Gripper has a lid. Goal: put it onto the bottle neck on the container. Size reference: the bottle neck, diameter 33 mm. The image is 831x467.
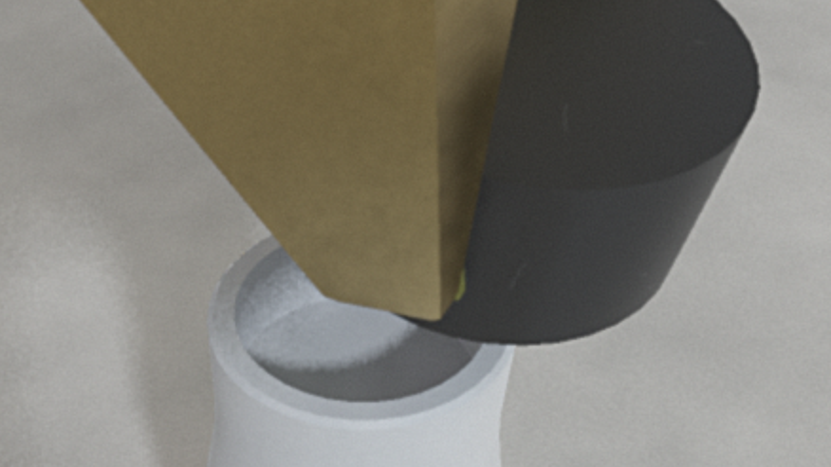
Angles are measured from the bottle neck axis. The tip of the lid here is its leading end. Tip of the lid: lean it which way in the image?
Right

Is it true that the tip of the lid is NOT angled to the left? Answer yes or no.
no

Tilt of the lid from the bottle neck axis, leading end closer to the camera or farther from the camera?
Farther

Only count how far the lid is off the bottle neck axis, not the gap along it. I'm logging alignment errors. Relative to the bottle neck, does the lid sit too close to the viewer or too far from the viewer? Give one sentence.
It sits too far from the viewer.

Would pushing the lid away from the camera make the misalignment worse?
Yes
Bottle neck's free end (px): (359, 308)
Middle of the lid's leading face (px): (487, 206)
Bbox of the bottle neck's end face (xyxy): [213, 215, 511, 419]
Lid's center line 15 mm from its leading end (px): (526, 79)
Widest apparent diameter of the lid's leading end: 374 px
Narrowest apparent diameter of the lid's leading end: 251 px
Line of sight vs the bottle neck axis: 47°
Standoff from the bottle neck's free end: 10.8 mm
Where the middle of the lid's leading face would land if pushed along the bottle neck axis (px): (474, 287)
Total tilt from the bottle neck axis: 7°
